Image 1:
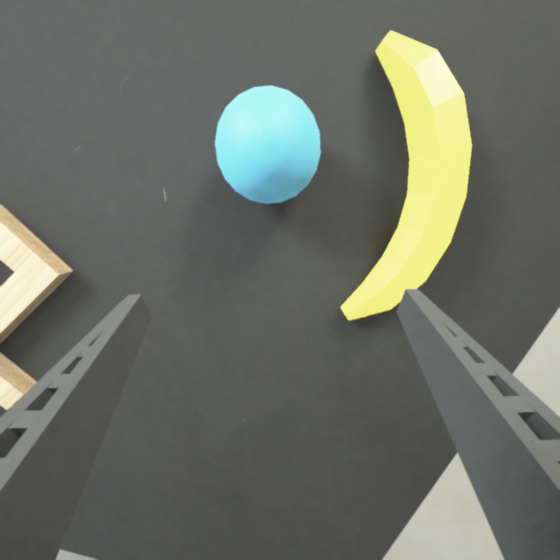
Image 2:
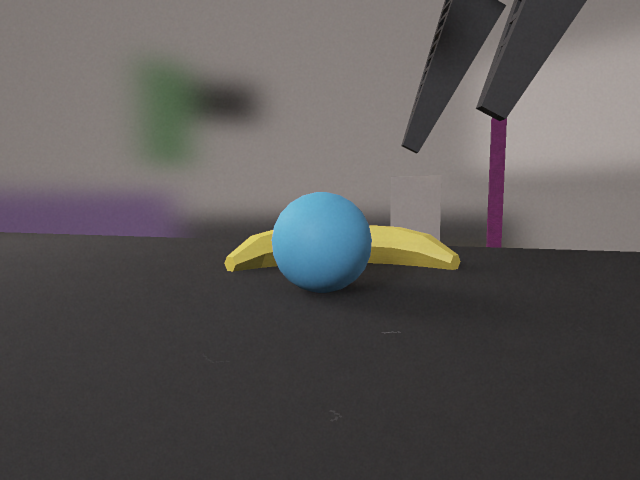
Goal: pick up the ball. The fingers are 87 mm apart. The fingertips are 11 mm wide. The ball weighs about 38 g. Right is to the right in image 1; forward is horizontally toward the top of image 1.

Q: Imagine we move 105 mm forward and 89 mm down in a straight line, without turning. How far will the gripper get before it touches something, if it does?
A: About 117 mm
